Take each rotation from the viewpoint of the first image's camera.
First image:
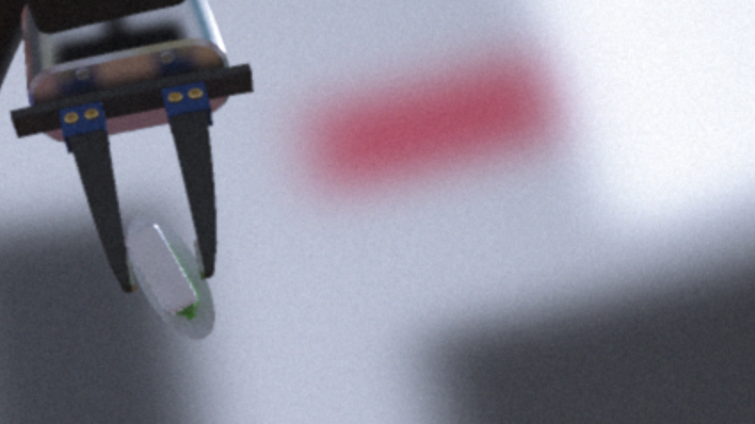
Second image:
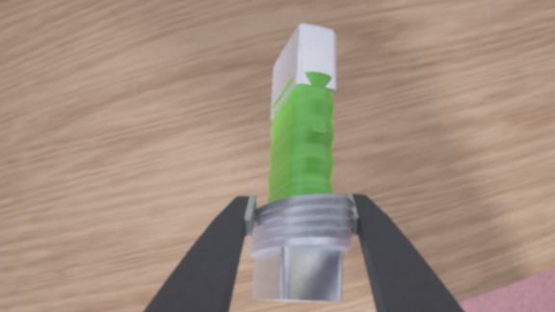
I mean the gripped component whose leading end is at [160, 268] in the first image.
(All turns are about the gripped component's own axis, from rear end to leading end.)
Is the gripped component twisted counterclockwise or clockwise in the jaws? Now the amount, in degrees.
counterclockwise, 18.7°
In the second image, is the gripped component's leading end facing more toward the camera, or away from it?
away
